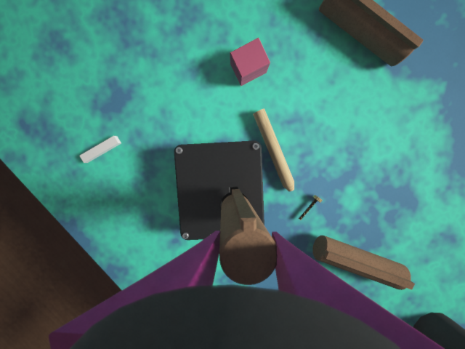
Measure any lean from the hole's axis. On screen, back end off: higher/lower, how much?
Higher, 2°
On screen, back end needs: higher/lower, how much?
Lower, 2°
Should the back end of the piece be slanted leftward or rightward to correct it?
It should be slanted leftward.
